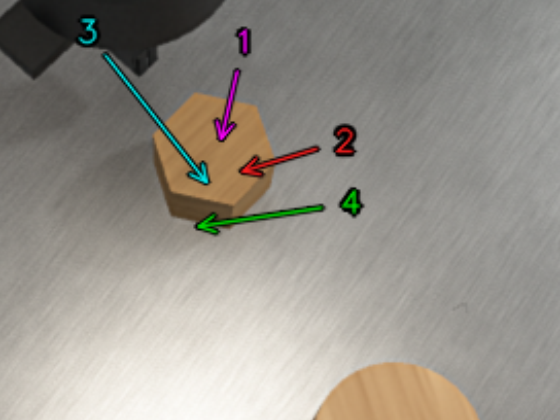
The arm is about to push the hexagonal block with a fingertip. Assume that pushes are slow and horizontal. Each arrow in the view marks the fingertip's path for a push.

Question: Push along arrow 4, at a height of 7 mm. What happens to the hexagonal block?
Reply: It slides, and turns clockwise by about 30° (seen from above).
